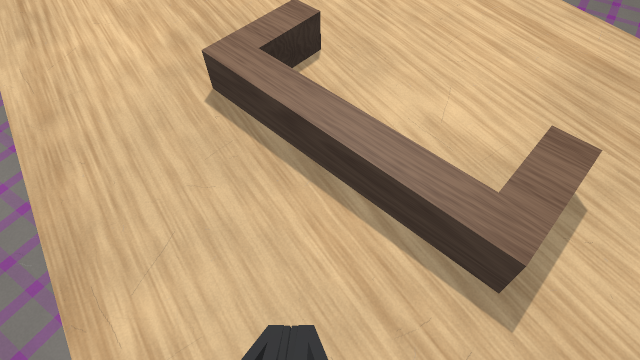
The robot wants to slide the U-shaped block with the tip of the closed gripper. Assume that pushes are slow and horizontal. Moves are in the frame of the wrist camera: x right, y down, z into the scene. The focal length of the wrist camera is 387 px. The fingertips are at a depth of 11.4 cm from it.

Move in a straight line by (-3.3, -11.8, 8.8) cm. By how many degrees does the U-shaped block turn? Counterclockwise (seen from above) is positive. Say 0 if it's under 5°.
-12

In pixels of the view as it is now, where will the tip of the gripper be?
(241, 44)

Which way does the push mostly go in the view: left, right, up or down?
up

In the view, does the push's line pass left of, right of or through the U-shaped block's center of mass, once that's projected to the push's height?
Left of it
